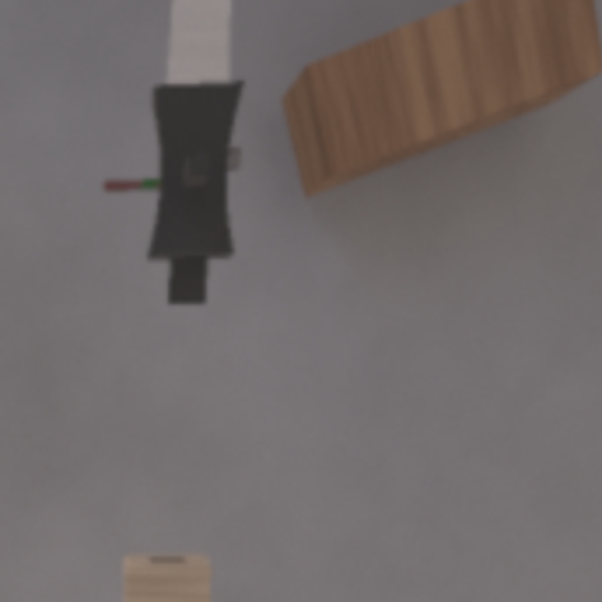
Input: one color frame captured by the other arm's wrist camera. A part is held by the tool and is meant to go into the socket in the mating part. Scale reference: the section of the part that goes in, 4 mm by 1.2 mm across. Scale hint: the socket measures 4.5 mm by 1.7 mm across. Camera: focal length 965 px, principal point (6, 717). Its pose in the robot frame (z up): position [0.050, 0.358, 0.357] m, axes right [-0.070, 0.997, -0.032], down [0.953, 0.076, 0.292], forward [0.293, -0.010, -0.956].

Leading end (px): (186, 304)
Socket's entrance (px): (166, 559)
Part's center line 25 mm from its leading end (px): (199, 23)
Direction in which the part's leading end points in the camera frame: [0.01, 0.94, 0.34]
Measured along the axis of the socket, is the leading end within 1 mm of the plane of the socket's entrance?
No
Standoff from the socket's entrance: 26.5 mm
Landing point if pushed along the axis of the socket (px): (174, 555)
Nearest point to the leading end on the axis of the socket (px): (178, 303)
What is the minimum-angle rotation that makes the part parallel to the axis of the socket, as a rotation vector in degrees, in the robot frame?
[0, 0, 0]
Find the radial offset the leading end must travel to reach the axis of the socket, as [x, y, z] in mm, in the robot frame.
[0.3, -1.2, 2.7]
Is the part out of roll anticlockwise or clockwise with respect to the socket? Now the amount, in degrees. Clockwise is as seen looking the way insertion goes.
Hard to tell from this view: probably between 14° clockwise and 30° anticlockwise. I'd look again from closer, or from another side.
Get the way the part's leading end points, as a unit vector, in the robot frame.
[1.00, 0.08, -0.05]
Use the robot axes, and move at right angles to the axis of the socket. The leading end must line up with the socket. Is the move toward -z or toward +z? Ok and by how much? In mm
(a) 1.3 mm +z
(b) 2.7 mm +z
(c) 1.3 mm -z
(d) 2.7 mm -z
b
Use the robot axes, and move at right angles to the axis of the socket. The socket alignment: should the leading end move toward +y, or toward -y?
-y
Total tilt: 0°
